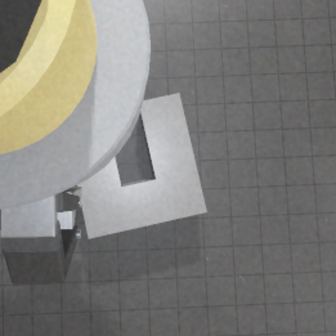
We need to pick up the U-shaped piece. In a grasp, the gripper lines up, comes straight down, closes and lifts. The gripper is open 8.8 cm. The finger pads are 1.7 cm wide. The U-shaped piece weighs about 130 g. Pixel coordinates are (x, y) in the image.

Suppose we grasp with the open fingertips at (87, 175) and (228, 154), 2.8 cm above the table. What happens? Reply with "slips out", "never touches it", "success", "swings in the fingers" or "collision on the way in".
collision on the way in
